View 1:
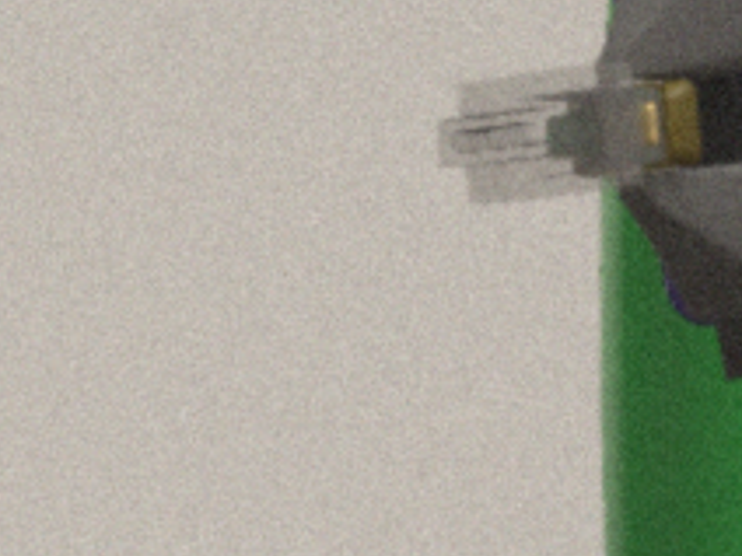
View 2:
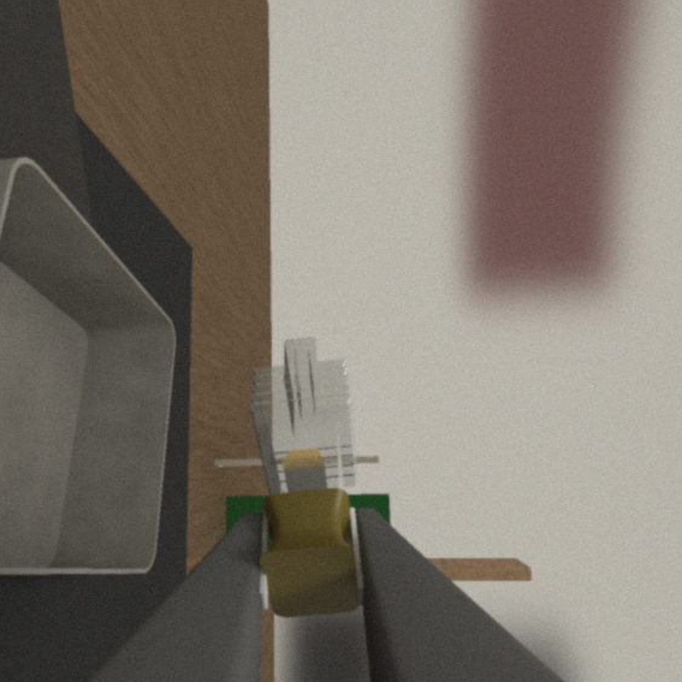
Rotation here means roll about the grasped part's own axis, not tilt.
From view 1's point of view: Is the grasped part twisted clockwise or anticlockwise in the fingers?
Clockwise

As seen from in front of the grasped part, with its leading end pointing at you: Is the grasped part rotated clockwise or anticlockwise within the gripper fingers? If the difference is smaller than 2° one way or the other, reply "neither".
Clockwise

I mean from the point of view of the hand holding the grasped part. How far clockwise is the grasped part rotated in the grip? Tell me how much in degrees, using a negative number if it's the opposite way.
-5
